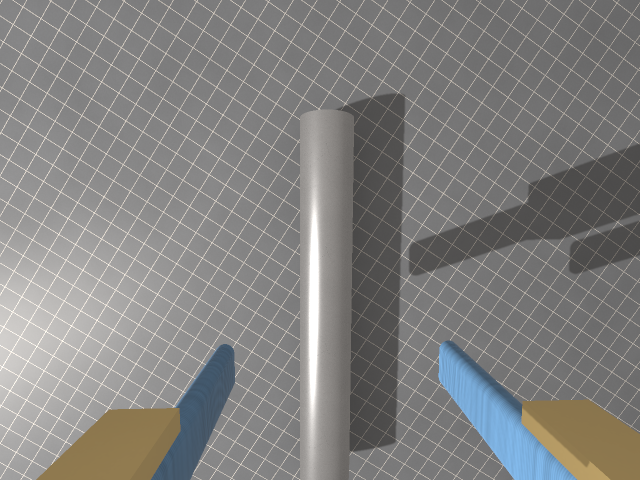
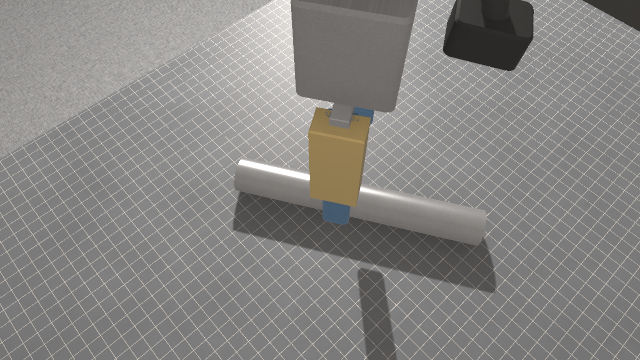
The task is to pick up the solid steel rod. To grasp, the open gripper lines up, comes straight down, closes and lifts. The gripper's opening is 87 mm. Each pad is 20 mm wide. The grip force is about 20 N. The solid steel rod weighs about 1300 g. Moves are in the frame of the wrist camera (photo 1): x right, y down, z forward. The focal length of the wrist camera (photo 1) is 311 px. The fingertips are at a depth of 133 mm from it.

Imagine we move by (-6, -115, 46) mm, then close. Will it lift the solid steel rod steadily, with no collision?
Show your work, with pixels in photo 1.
Open fingertips: (246, 133) and (397, 132)
Their height above the table: 15 mm
Way in: clear.
The fingers overlap it by 16 mm from their tips.
Width at the pads: 31 mm
Once gripped, the pads press on it about 5° from head-on.
Weight: about 1300 g
Center of mass: (325, 304), 103 mm horizontally from the middle of where it's gripped
That's more twist than the pads can resist.
Answer: No
